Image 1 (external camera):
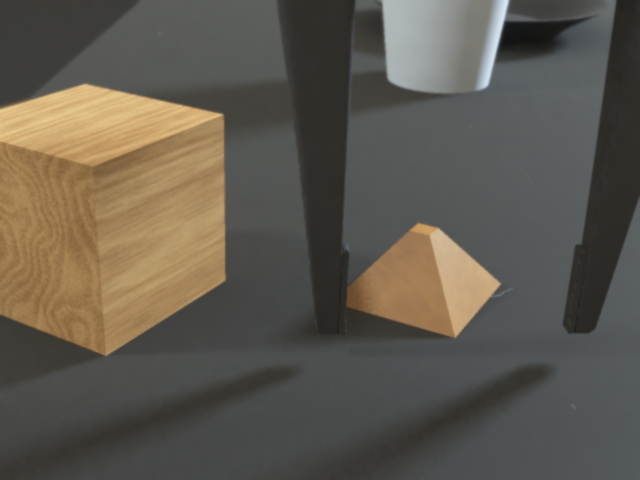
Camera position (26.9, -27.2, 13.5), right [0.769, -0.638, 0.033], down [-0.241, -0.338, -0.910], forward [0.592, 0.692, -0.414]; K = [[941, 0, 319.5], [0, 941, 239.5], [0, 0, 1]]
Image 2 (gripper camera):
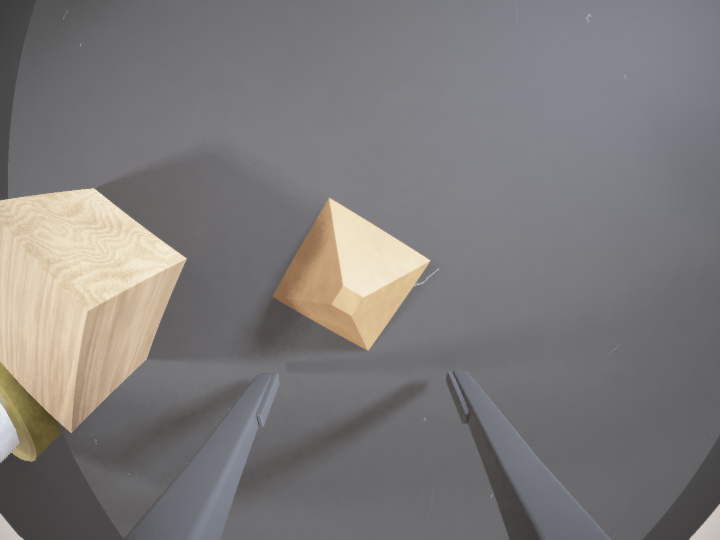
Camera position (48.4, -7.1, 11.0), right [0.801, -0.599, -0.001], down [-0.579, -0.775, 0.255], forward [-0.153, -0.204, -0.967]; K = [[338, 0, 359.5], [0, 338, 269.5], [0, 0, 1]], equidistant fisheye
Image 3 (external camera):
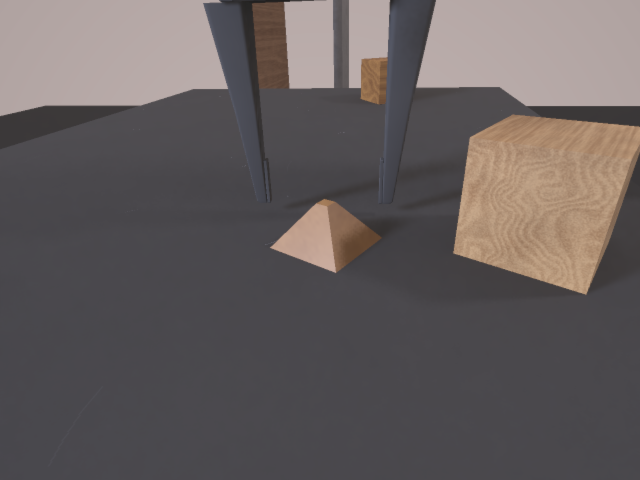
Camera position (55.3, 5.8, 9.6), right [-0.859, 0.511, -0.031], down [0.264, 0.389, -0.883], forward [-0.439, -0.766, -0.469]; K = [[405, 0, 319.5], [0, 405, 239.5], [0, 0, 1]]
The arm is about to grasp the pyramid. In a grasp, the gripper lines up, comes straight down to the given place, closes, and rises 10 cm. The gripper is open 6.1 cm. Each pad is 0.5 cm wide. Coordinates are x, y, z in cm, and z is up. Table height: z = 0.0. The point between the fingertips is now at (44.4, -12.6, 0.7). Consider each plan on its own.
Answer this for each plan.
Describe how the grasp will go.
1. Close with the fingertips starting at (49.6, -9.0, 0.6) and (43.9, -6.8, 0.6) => It slips out of the fingers as they lift.
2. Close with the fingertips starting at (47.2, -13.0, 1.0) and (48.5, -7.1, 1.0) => It slips out of the fingers as they lift.
